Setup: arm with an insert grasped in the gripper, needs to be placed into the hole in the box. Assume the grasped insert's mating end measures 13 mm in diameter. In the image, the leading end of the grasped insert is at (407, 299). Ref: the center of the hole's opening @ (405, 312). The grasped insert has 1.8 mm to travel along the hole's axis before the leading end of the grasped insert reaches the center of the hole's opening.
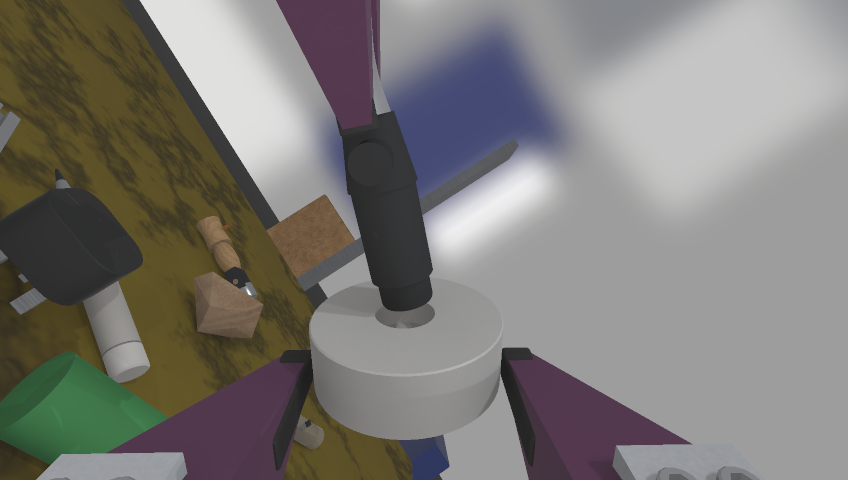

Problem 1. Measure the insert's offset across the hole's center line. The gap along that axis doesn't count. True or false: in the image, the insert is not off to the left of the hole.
True
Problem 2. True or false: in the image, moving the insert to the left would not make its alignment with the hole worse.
True
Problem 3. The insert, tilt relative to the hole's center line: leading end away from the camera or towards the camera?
Towards
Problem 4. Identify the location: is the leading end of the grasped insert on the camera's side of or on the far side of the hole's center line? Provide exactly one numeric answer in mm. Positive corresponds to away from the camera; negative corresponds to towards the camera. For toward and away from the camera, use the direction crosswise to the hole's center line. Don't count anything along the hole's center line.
3.5
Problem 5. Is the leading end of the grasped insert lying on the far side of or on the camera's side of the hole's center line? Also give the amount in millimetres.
Far side, 3.5 mm
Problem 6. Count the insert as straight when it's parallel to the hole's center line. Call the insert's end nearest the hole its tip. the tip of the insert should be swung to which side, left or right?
left
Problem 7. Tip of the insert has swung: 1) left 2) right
2
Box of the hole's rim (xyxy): [374, 298, 434, 328]
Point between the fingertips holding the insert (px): (366, 129)
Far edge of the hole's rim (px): (404, 298)
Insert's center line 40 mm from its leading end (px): (372, 140)
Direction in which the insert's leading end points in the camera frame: [0.19, 0.93, 0.31]
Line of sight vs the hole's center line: 61°
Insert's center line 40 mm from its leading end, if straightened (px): (405, 138)
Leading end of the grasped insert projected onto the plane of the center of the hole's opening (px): (408, 305)
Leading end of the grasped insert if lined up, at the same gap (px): (404, 306)
